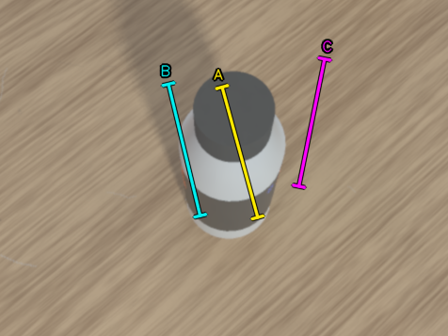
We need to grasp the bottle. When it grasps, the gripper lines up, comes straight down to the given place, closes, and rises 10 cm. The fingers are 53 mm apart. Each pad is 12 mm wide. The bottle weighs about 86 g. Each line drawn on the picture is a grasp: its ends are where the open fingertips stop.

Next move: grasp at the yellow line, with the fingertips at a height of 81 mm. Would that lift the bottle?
Yes
